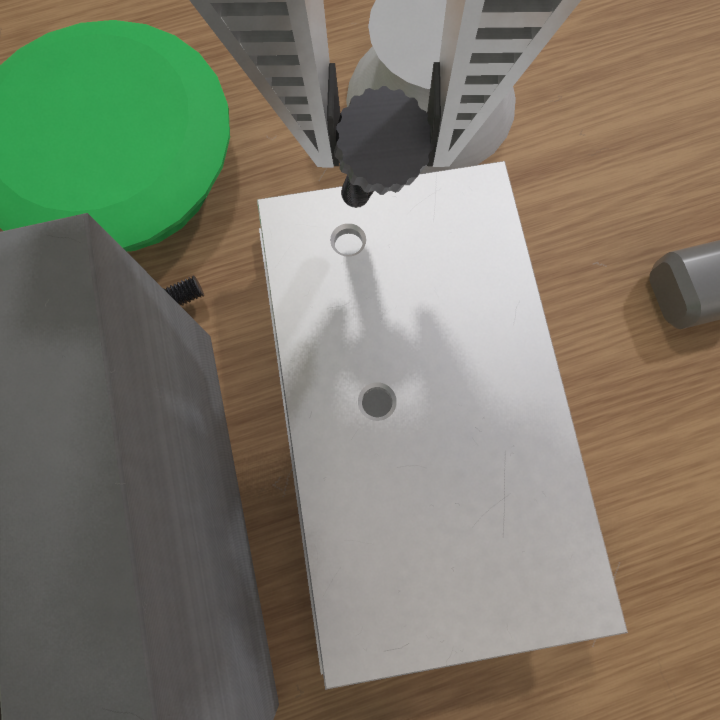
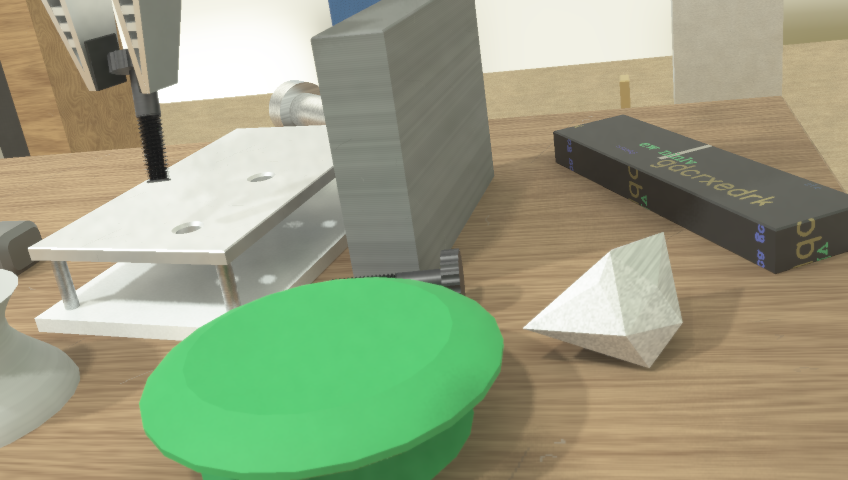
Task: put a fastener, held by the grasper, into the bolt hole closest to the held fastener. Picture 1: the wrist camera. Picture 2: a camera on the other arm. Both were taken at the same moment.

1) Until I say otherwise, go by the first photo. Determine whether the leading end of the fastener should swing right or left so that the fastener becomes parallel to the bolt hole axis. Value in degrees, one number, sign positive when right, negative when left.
8.3

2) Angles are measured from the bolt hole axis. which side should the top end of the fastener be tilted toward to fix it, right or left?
left

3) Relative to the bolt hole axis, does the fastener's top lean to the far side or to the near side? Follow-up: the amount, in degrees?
near side, 15.9 degrees

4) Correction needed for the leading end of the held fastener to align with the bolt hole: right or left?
left

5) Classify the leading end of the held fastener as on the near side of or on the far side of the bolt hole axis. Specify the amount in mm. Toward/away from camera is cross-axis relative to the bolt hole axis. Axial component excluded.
far side, 4.8 mm

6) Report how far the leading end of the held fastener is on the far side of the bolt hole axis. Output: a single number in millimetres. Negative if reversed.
4.8

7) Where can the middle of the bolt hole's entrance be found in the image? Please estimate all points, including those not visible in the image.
(348, 239)

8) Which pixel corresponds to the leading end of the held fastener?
(355, 193)

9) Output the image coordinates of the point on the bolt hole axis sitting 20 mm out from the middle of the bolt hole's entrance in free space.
(346, 205)

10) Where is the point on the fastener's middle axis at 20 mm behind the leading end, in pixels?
(367, 170)

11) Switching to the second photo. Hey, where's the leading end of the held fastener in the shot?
(159, 181)

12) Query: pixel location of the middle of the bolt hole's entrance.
(187, 227)

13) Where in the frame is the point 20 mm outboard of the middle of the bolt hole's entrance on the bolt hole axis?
(173, 170)

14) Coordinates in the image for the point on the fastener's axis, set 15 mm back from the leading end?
(151, 134)

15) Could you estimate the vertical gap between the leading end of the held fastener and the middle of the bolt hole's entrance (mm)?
17.7 mm

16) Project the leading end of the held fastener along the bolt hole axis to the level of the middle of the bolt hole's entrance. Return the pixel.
(172, 232)

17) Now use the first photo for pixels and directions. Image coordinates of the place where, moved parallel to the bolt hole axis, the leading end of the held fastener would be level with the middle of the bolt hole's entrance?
(355, 224)
